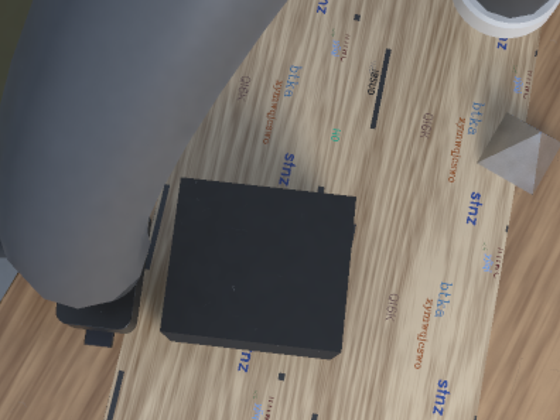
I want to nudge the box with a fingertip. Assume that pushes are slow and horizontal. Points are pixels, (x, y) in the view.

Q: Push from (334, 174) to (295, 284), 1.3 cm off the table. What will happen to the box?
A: It slides, and turns clockwise by about 35° (seen from above).
